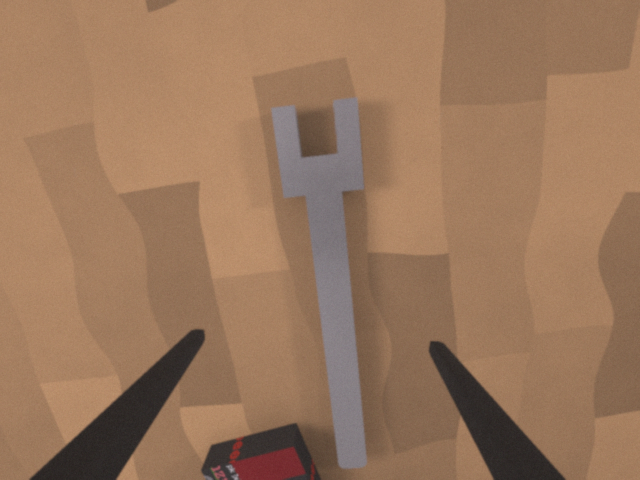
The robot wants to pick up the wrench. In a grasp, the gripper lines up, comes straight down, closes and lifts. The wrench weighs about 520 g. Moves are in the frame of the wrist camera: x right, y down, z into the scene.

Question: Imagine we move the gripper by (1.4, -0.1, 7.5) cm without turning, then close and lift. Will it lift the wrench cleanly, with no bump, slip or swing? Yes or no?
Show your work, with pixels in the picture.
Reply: Open fingertips: (273, 294) and (407, 301)
Their height above the table: 0.7 cm
Way in: clear.
The fingers overlap it by 0.5 cm from their tips.
Width at the pads: 2.1 cm
Once gripped, the pads press on it about 10° from head-on.
Weight: about 520 g
Center of mass: (334, 294), 0.2 cm horizontally from the middle of where it's gripped
The pads can hold that.
Answer: Yes
